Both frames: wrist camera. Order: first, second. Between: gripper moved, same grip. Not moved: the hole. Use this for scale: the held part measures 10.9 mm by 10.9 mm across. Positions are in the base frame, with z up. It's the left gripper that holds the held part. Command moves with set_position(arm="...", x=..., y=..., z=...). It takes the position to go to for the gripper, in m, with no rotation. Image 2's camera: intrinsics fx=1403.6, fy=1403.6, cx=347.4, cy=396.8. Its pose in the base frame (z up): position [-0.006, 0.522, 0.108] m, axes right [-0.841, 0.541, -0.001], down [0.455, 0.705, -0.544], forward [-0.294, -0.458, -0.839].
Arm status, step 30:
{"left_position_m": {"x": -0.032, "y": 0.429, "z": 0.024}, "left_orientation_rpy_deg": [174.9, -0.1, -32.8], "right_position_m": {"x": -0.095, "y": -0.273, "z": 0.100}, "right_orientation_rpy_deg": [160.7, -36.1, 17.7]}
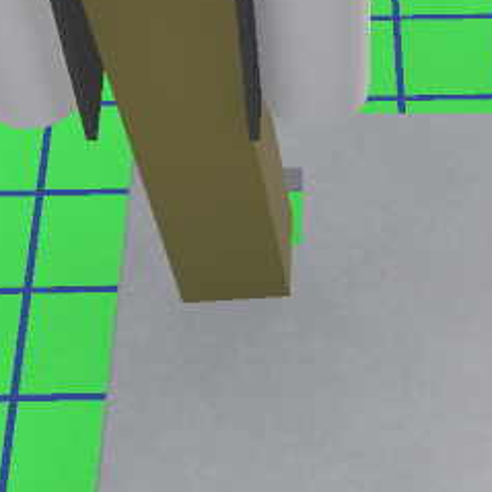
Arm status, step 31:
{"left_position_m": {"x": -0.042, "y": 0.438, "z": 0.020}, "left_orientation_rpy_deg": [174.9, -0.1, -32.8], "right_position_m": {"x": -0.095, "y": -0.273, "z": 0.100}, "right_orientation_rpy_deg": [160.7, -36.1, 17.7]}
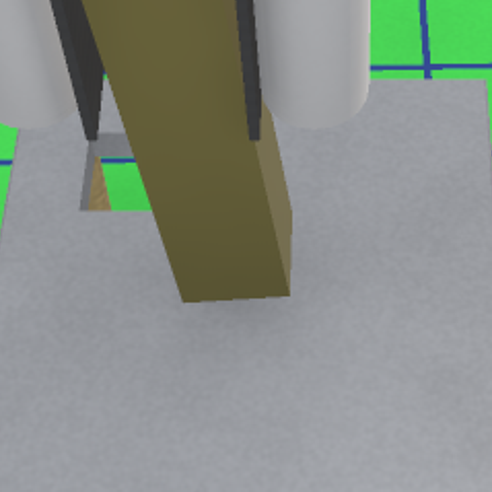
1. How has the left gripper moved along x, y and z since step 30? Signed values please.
{"x": -0.010, "y": 0.009, "z": -0.004}

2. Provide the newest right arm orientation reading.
[160.7, -36.1, 17.7]
